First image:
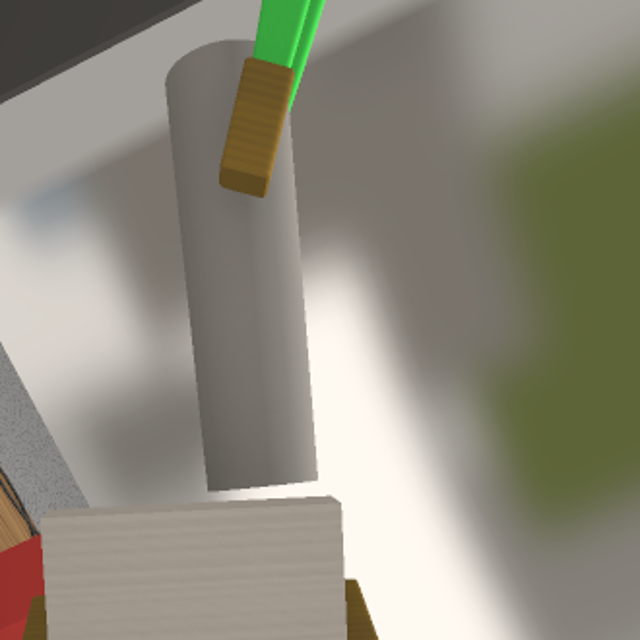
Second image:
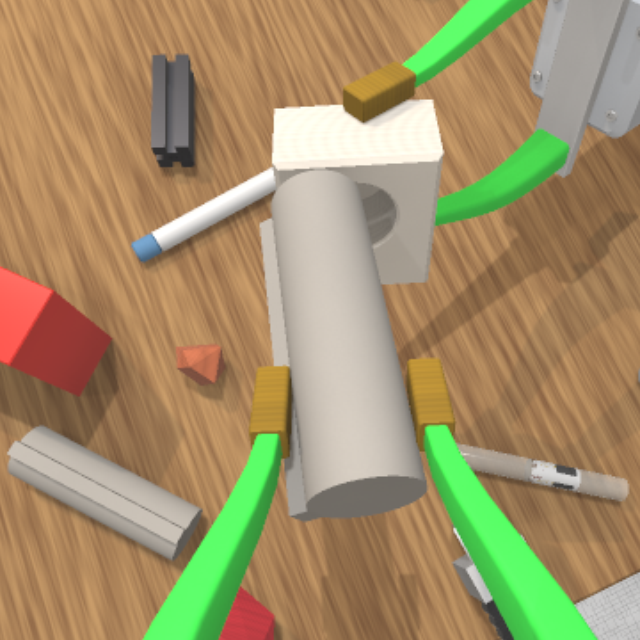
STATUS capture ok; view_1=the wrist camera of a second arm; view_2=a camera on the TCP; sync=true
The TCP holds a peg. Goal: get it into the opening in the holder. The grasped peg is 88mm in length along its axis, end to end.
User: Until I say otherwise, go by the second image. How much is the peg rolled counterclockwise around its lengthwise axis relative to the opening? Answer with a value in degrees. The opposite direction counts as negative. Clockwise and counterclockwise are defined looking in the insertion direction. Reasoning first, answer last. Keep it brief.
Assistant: Across its leading end, its midline runs from [271, 227] to [363, 182]
Matched to the opening, that would run from [264, 212] to [368, 198]
So it's rolled about 25° counterclockwise
Final answer: 25

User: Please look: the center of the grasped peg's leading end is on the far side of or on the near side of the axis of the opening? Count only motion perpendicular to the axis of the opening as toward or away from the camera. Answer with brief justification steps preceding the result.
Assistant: The second image: leading end at [316, 205], opening at [353, 219]
The first image: leading end at [262, 485], opening at [216, 509]
Let g be the gap along the axis, d the offset away from the second image's camera, and s the offset to the right in the second image
s ≈ -11.0 mm
In the second image it looks -4.9 mm out along the axis: 0.68 g + 0.73 d + 0.03 s = -4.9
In the first image it looks 5.1 mm out along the axis: 1.0 g + 0.06 s = 5.1
Solving: g = 5.8 mm, d = -11.6 mm
Final answer: Near side

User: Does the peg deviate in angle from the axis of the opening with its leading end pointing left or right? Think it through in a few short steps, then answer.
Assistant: Leading end at [316, 205]
50 mm back along its center line: [341, 349]
If it were straight, that would be at [319, 345]
The difference has a component of 21.9 px right
At about 4.06 px/mm, that's 21.9 / 4.06 = 5.4 mm
Its tail end leans asin(5.4 / 50) = 6° that way, so its leading end points left
Final answer: Left

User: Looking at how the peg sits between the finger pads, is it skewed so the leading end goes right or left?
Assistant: Left
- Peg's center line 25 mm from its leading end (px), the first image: [252, 378]
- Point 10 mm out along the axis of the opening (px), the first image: [214, 464]
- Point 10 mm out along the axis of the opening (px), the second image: [355, 242]
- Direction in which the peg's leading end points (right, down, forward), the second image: [-0.14, -0.85, 0.51]
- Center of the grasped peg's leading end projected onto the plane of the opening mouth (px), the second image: [316, 192]
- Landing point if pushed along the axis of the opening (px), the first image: [263, 510]

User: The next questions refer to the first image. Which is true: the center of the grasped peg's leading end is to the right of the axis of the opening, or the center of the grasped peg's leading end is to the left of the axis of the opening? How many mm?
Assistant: 10.9 mm right

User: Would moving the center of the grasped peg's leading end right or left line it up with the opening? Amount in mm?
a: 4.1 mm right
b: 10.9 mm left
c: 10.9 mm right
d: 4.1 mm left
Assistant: b

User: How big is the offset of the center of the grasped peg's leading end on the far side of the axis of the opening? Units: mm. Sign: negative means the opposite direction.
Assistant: 11.8

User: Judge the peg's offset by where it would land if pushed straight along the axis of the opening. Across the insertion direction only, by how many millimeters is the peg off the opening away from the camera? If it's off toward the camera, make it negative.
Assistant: +11.8 mm
